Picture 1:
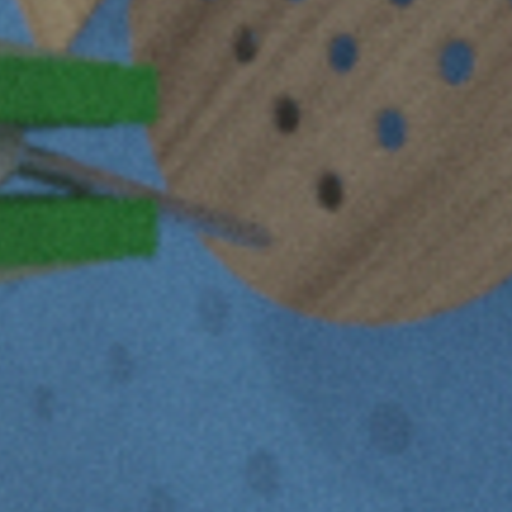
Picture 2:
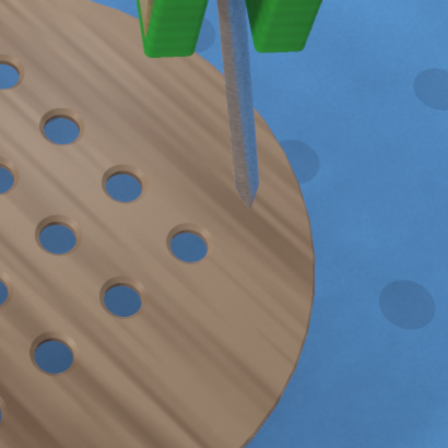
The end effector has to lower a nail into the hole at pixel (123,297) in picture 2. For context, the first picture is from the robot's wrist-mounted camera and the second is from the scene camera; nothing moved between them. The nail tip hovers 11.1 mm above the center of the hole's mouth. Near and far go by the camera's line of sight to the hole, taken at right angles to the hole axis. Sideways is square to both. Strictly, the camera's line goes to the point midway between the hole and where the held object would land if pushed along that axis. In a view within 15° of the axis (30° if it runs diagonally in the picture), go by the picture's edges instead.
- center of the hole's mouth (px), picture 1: x=282, y=116
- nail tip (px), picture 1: x=275, y=243
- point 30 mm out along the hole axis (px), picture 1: x=141, y=111
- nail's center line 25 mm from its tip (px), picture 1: x=185, y=213
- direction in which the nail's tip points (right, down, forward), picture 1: [0.62, 0.22, 0.75]
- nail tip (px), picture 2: x=249, y=208
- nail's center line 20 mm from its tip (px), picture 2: x=241, y=114
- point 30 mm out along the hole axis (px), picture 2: x=149, y=199
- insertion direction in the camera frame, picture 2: [0.00, 0.45, 0.89]
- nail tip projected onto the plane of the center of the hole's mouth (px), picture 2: x=235, y=243
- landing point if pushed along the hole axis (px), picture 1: x=323, y=239
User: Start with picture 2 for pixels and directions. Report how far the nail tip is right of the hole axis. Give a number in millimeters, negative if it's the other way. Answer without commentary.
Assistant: 14.4
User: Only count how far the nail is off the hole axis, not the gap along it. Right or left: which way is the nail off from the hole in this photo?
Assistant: It's off to the right.
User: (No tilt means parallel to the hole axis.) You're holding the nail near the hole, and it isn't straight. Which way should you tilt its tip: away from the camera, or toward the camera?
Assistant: away
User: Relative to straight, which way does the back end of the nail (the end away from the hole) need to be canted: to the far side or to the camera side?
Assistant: Camera side
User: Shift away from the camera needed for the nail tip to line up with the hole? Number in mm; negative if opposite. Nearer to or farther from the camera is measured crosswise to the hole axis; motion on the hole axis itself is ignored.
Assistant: -16.1
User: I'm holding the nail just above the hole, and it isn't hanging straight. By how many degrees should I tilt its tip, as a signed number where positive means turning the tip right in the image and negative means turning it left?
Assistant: -17°
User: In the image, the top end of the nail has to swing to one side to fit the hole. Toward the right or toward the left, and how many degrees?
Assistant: Toward the right, 17°
